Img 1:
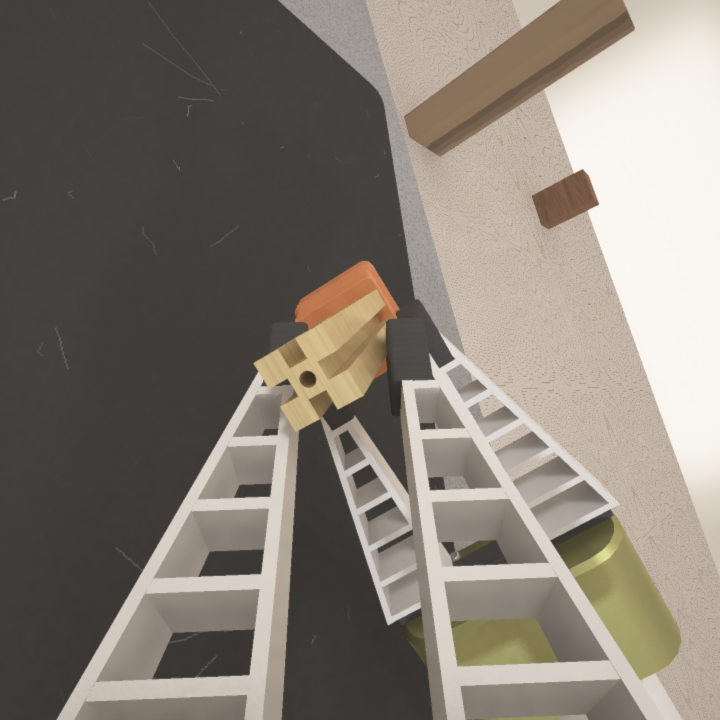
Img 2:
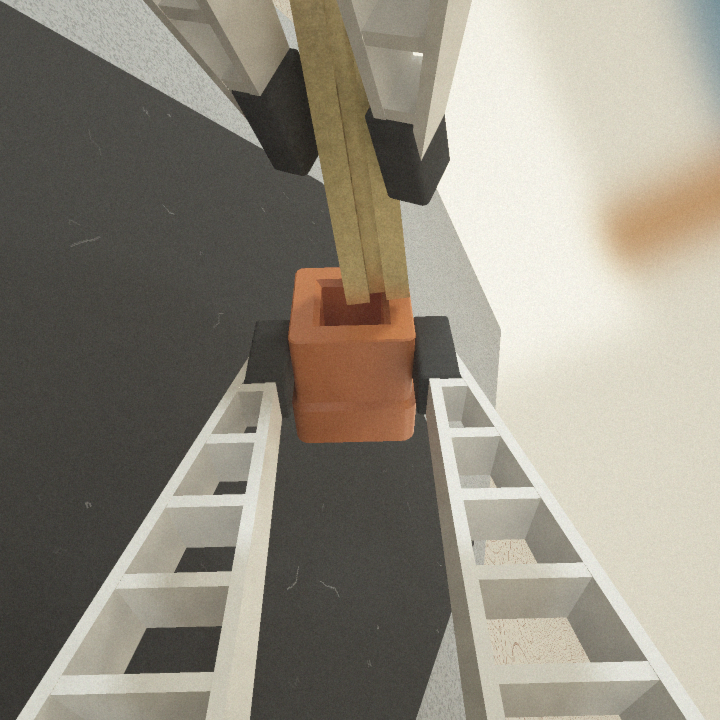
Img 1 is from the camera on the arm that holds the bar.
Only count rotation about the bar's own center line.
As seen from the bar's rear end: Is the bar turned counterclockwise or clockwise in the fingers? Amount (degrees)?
28.8° counterclockwise

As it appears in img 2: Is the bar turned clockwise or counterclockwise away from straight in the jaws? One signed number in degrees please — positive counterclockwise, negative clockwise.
28.8
